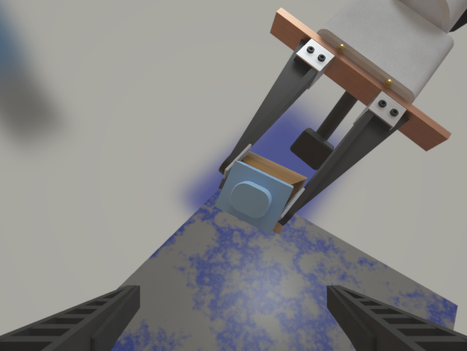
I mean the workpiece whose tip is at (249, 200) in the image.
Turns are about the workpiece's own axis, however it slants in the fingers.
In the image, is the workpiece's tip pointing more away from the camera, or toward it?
Toward

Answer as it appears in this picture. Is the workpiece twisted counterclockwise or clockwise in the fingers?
Counterclockwise

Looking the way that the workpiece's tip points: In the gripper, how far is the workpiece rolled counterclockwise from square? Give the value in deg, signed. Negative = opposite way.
-15

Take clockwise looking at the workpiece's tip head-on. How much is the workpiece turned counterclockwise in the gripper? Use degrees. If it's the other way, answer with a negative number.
+15

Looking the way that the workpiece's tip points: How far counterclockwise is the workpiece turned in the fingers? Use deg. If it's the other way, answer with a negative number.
-15
